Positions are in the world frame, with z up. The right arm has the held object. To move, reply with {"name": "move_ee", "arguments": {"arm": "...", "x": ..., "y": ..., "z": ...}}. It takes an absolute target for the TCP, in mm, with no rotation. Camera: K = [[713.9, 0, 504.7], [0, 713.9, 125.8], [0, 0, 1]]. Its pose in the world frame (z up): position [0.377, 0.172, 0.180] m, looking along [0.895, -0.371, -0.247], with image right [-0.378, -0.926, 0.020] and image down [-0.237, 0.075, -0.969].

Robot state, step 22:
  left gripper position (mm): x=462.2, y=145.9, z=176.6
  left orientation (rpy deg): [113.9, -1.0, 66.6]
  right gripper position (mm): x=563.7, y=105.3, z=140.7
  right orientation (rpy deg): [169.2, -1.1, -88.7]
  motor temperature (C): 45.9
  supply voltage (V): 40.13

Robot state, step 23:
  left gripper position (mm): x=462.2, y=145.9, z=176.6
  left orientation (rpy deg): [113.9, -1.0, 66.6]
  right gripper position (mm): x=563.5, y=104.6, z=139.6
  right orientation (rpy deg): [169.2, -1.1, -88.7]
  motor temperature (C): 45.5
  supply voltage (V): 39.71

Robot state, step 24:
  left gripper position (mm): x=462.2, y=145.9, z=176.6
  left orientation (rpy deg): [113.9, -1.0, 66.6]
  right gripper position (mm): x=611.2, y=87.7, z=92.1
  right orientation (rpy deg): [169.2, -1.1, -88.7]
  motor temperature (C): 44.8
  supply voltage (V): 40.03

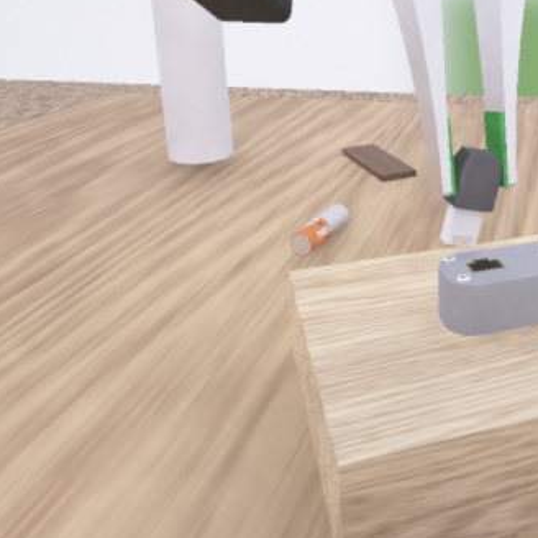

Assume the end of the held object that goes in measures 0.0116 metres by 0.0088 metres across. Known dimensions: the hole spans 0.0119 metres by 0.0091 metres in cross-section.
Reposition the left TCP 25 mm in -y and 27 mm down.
{"name": "move_ee", "arguments": {"arm": "left", "x": 462.2, "y": 120.9, "z": 149.6}}
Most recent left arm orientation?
[113.9, -1.0, 66.6]
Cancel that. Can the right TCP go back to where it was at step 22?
{"name": "move_ee", "arguments": {"arm": "right", "x": 563.7, "y": 105.3, "z": 140.7}}
